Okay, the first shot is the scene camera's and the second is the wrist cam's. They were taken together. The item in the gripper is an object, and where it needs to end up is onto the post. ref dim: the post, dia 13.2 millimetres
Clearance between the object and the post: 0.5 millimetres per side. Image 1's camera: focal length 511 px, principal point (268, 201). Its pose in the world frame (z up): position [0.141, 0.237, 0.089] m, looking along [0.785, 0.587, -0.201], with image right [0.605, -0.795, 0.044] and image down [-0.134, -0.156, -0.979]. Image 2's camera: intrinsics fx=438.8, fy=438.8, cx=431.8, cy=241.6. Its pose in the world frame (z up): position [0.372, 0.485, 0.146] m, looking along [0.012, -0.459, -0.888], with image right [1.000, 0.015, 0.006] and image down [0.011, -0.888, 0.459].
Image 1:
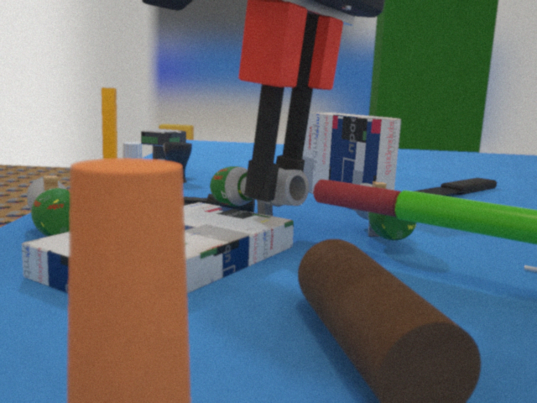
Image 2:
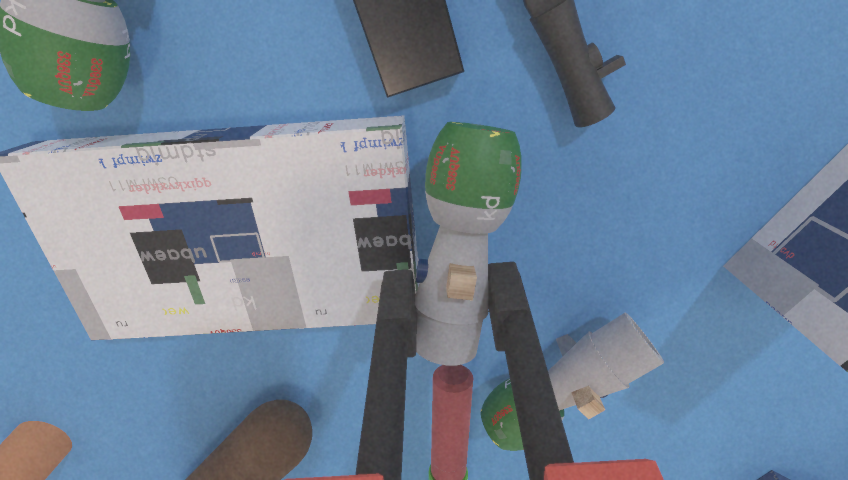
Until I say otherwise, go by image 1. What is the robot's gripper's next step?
Swing the object's tail end 6 degrees toward the top of the picture and 8 degrees nearer to the camera, pivoting on its leading end. Move the object 0.5 mm toward the top of the picture and 3.2 mm further from the camera. Then slide it straight on.
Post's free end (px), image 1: (317, 190)
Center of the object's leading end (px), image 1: (297, 188)
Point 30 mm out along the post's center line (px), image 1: (274, 183)
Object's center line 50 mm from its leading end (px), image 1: (237, 186)
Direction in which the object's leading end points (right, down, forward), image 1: [0.72, 0.04, -0.70]
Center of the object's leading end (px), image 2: (444, 346)
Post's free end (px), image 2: (453, 373)
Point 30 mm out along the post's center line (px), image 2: (457, 296)
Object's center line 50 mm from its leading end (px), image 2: (470, 189)
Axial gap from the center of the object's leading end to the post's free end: 11.4 mm
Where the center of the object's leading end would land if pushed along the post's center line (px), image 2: (443, 373)
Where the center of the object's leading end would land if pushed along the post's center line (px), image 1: (314, 190)
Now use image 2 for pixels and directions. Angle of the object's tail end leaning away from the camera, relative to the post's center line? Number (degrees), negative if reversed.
8
